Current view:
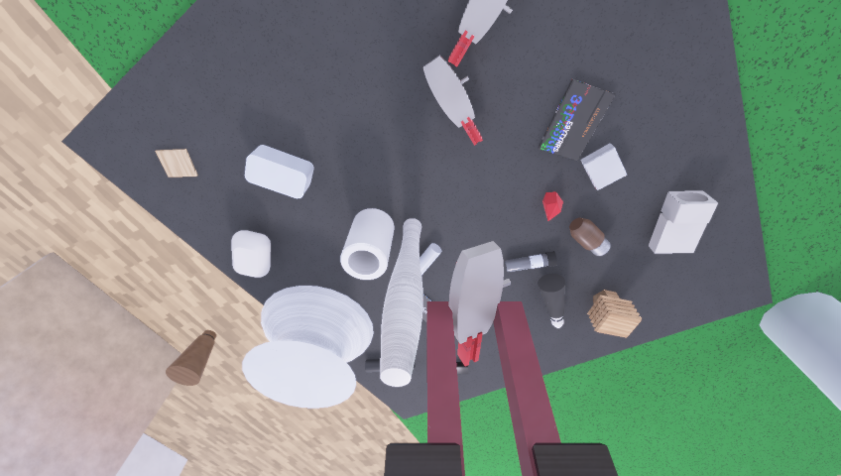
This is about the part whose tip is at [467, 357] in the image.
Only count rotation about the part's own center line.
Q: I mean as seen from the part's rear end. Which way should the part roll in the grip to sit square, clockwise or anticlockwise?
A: clockwise

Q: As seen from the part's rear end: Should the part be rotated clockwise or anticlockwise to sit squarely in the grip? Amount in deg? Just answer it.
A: clockwise, 25°

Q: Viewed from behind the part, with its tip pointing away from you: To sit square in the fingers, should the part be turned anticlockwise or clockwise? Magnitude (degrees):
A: clockwise, 25°

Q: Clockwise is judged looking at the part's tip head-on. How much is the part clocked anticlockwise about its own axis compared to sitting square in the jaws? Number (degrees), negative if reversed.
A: -25
